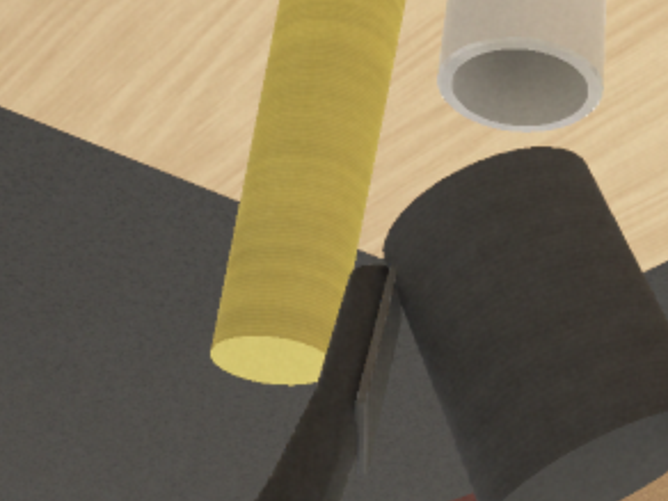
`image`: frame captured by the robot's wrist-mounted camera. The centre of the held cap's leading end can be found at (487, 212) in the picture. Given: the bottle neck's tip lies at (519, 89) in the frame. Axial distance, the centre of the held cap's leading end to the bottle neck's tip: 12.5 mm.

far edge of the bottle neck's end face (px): (515, 133)
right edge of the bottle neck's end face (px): (602, 96)
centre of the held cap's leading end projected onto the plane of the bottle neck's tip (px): (497, 107)
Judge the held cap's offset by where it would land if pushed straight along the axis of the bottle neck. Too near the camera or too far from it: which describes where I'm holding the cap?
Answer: Too far from it.
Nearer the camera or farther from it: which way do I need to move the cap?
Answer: Nearer the camera.
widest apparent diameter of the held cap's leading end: 223 px
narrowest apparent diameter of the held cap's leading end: 98 px
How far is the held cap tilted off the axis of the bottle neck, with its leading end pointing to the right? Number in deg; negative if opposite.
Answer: -26
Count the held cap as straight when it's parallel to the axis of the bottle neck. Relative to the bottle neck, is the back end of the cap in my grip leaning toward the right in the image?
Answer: Yes
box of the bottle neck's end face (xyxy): [436, 39, 603, 133]
